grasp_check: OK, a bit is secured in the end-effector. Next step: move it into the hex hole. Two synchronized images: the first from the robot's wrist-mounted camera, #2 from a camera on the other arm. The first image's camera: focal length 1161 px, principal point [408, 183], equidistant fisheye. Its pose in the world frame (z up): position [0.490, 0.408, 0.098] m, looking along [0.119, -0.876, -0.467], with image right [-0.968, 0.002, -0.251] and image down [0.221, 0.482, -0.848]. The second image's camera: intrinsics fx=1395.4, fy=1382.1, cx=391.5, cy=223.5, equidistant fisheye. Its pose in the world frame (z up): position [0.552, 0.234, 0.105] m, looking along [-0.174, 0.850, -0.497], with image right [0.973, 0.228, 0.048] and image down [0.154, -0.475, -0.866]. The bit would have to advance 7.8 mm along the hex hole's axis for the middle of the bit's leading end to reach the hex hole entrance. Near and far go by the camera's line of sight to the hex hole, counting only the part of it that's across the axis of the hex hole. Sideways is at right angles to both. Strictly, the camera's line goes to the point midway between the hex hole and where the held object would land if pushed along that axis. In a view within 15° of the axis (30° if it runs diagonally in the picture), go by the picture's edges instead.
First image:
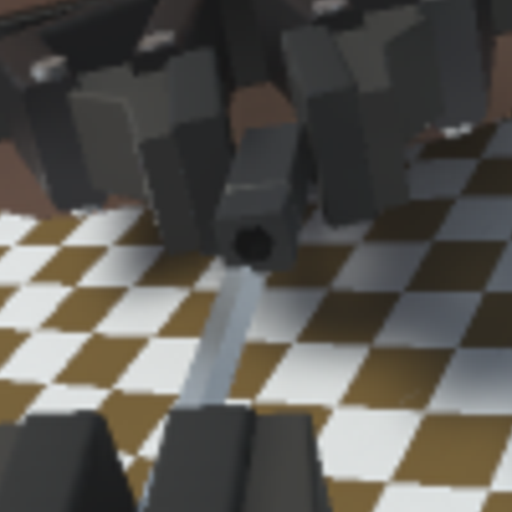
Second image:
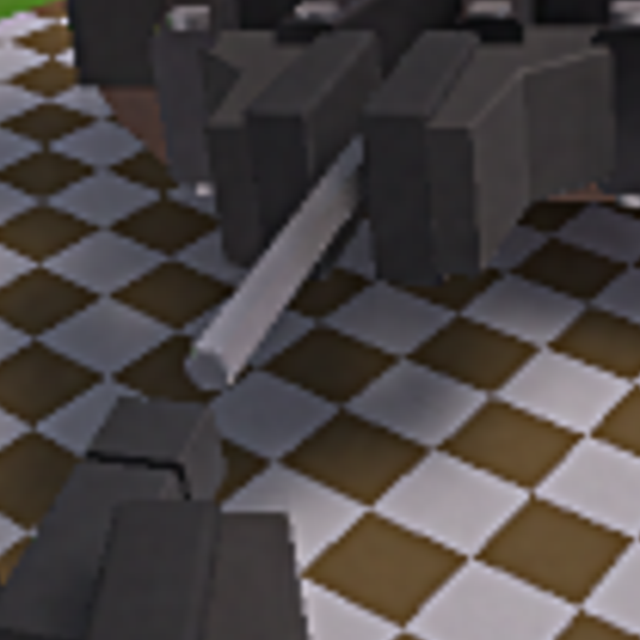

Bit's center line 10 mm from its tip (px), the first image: [221, 344]
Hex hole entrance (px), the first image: [253, 244]
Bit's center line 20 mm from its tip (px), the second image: [300, 245]
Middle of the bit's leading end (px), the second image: [207, 372]
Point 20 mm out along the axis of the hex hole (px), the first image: [225, 355]
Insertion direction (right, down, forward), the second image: [-0.23, 0.52, -0.82]
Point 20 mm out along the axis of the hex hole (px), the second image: [256, 285]
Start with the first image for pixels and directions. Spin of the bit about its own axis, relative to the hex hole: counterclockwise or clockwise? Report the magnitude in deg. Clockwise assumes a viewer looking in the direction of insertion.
Hard to tell from this view: somewhere between 2 degrees clockwise and 26 degrees counterclockwise. A closer look or another angle would help.
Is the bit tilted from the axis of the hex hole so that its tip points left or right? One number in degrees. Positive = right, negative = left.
3
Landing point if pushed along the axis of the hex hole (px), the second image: [172, 435]
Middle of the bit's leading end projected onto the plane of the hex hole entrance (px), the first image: [253, 244]
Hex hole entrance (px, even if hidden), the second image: [172, 436]
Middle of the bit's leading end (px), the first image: [243, 283]
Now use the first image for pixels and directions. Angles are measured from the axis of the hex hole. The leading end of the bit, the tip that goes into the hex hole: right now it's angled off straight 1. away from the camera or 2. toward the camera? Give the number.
2
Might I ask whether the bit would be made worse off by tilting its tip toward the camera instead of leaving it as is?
Yes
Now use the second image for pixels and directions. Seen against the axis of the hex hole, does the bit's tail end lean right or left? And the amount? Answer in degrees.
5 degrees right
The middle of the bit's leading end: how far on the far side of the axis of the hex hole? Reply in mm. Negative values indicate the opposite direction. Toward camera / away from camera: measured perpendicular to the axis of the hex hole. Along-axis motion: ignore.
0
